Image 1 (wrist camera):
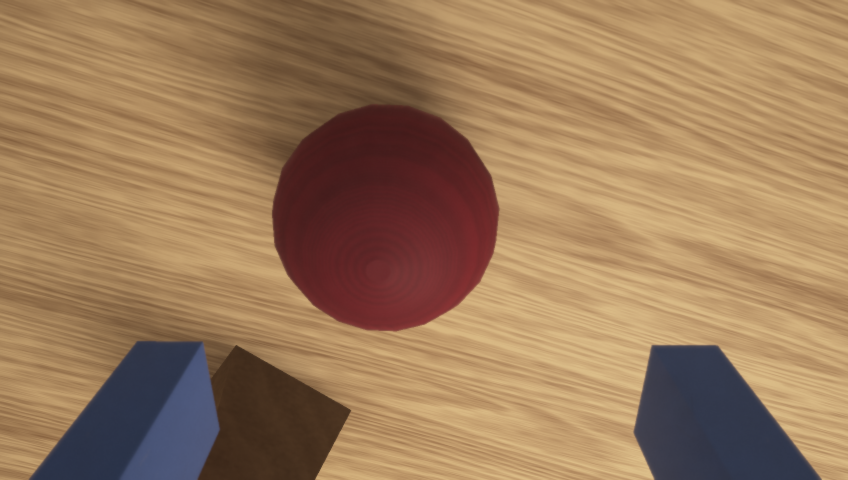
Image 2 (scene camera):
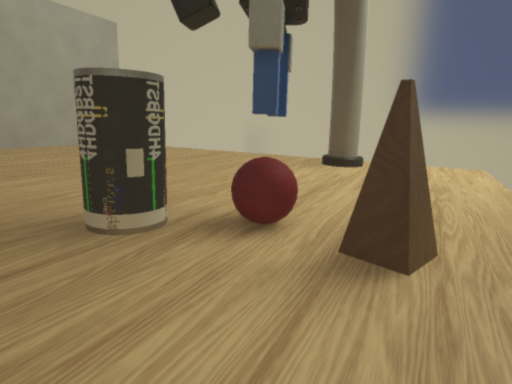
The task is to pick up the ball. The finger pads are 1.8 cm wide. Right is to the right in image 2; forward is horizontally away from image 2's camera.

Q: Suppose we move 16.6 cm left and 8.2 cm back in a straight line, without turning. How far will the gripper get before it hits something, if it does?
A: About 10.0 cm
